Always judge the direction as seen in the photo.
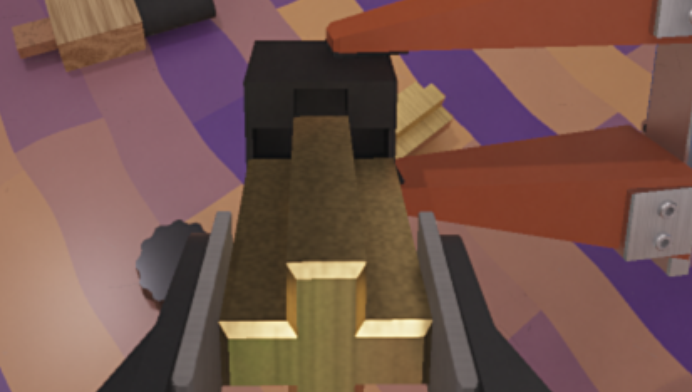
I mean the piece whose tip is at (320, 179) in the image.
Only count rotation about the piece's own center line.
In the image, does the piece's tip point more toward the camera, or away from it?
away
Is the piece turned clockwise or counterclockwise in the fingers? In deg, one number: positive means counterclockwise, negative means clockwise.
0
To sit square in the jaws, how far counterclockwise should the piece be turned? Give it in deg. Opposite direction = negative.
0
